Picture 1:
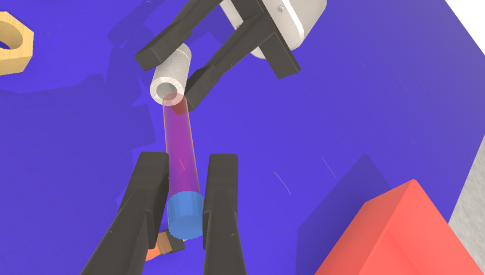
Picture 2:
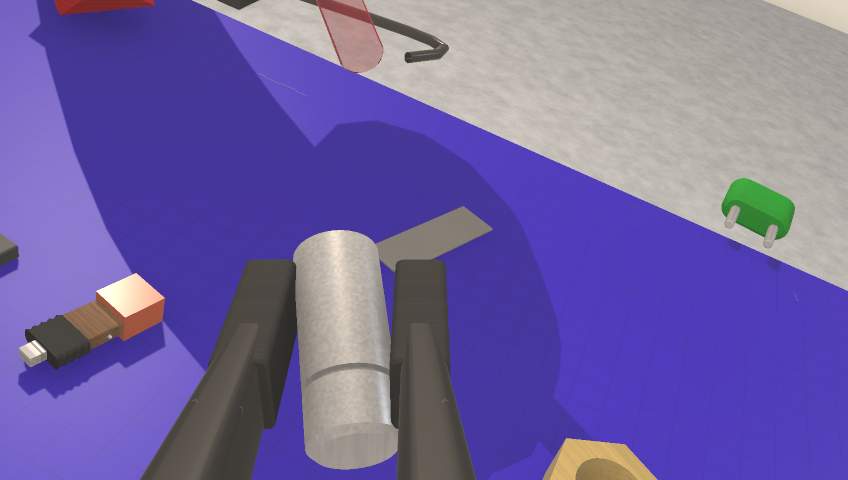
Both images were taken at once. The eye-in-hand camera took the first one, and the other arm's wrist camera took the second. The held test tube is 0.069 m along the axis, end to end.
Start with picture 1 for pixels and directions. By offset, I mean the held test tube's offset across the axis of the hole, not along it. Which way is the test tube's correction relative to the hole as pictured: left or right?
Left
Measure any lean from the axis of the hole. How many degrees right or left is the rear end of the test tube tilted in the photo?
12° right.
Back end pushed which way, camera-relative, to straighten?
Toward the camera.
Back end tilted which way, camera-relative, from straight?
Away from the camera.
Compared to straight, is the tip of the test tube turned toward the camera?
Yes
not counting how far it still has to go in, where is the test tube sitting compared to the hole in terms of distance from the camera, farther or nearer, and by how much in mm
nearer, 22.2 mm
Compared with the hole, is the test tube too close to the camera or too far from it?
Too close
